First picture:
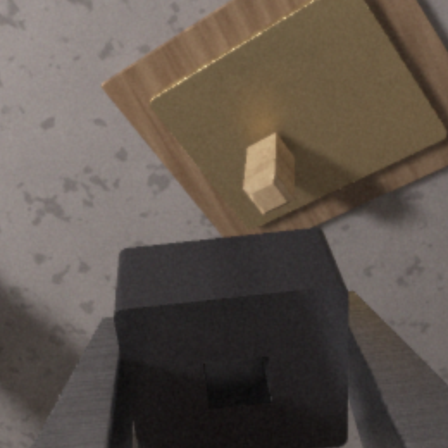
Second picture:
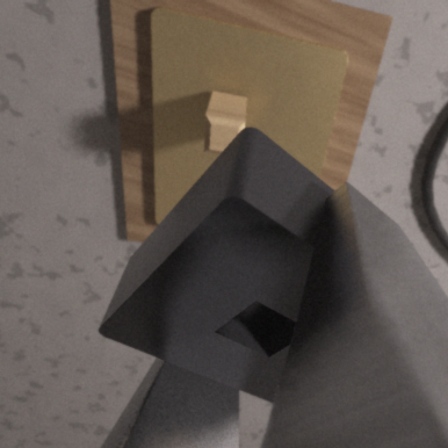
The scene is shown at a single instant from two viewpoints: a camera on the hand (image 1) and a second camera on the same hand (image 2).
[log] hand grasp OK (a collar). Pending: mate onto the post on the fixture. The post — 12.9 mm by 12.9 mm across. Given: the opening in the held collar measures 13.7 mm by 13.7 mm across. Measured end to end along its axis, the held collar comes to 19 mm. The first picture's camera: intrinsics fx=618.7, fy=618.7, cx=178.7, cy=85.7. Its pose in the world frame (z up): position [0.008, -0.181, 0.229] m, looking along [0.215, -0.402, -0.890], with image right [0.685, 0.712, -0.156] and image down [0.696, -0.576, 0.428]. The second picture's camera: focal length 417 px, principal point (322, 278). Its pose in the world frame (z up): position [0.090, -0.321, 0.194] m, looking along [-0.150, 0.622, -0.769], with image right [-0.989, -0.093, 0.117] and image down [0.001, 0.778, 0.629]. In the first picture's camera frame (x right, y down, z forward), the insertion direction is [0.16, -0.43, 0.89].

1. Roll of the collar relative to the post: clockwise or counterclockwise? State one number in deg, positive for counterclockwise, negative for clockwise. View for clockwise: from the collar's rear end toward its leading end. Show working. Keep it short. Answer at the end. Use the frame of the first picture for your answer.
Across its leading end, its midline runs from (131, 326) to (325, 305)
Matched to the post, that would run from (150, 361) to (310, 267)
So it's rolled about 30° clockwise
So: -30
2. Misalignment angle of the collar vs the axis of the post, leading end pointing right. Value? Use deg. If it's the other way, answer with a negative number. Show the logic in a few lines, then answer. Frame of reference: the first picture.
Leading end at (227, 316)
10 mm back along its center line: (232, 348)
If it were straight, that would be at (224, 349)
The difference has a component of 8.6 px right
At about 4.43 px/mm, that's 8.6 / 4.43 = 1.9 mm
Its rear end leans asin(1.9 / 10) = 11° that way, so its leading end points left
So: -11
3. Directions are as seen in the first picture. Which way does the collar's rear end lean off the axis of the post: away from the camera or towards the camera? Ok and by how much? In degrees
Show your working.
Leading end at (227, 316)
10 mm back along its center line: (232, 348)
If it were straight, that would be at (224, 349)
The difference has a component of 1.3 px towards the camera
At about 3.15 px/mm, that's 1.3 / 3.15 = 0.4 mm
Its rear end leans asin(0.4 / 10) = 2° that way, so its leading end points away from the camera
So: towards, 2°
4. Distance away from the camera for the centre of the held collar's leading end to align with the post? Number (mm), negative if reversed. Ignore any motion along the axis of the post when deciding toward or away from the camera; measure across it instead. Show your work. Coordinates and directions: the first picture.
The first picture: leading end at (227, 316), post at (268, 197)
The second picture: leading end at (271, 260), post at (223, 139)
Let g be the gap along the axis, d the offset away from the first picture's camera, and s the offset to the right in the first picture
s ≈ -8.9 mm
In the first picture it looks 28.8 mm out along the axis: 0.58 g + 0.81 d + 0.03 s = 28.8
In the second picture it looks 23.0 mm out along the axis: 0.36 g - 0.5 d + 0.79 s = 23.0
Solving: g = 66.8 mm, d = -12.0 mm
So: 12.0
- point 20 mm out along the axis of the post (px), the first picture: (267, 235)
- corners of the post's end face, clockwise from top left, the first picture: (250, 194), (272, 183), (287, 201), (265, 212)
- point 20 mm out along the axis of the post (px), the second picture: (219, 163)
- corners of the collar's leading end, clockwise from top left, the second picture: (249, 120), (419, 258), (284, 341), (125, 261)
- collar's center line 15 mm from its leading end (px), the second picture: (265, 313)
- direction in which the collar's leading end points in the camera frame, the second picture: [0.00, -0.75, 0.67]
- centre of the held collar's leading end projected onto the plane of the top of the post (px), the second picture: (267, 146)
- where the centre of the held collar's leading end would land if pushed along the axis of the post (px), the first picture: (244, 166)
